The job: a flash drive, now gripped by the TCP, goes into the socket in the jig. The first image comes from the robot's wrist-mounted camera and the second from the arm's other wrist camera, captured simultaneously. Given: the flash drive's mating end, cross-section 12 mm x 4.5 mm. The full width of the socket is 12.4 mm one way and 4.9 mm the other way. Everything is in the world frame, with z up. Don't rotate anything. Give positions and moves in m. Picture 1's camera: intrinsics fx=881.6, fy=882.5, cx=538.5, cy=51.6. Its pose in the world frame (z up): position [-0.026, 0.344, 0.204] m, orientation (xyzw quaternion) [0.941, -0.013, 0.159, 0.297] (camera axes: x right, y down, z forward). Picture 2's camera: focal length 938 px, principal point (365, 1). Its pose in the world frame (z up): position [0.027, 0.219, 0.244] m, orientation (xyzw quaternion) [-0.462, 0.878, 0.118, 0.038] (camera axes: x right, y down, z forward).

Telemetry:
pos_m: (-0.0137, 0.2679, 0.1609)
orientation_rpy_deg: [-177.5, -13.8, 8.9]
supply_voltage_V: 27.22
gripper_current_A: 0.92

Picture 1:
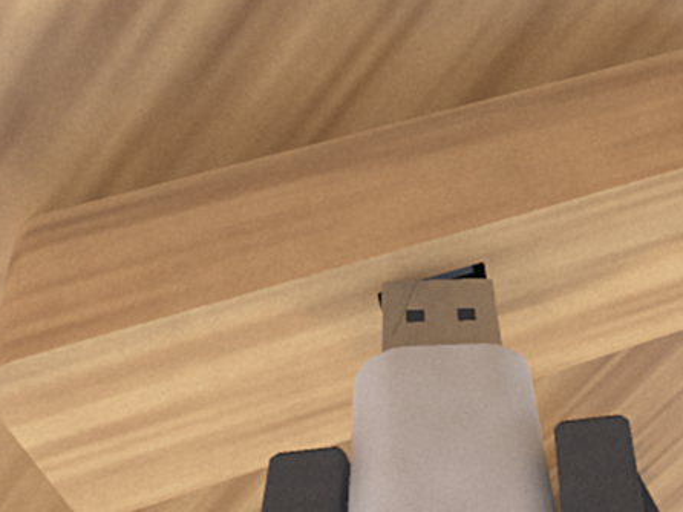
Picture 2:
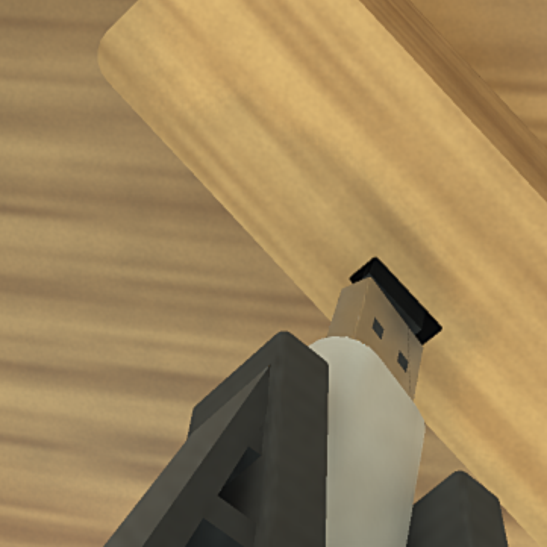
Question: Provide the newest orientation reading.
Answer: [-177.5, -13.8, 8.9]

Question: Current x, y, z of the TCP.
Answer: (-0.0137, 0.2679, 0.1609)

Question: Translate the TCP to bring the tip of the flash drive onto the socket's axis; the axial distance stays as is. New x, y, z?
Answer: (-0.0136, 0.2663, 0.1609)
